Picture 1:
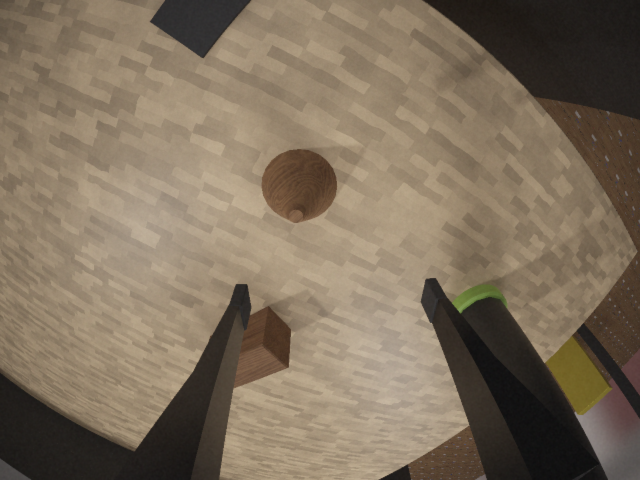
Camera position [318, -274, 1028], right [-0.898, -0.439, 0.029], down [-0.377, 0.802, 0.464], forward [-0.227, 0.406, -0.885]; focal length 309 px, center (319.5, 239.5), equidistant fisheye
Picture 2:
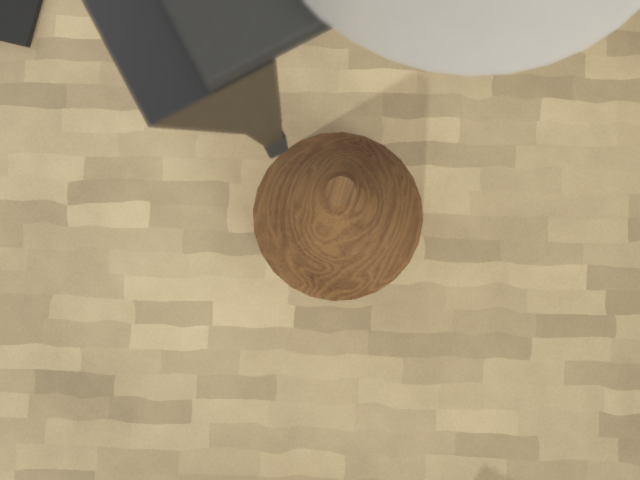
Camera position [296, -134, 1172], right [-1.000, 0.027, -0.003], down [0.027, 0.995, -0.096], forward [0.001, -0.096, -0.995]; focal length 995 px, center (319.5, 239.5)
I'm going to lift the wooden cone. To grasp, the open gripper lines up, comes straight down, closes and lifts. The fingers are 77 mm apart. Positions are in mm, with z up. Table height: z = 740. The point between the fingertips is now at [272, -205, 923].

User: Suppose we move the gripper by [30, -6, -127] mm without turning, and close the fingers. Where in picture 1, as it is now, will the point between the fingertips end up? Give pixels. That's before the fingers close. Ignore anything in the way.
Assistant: [294, 174]

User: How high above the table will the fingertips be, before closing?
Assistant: 56 mm

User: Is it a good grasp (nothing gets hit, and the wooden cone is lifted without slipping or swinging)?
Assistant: No
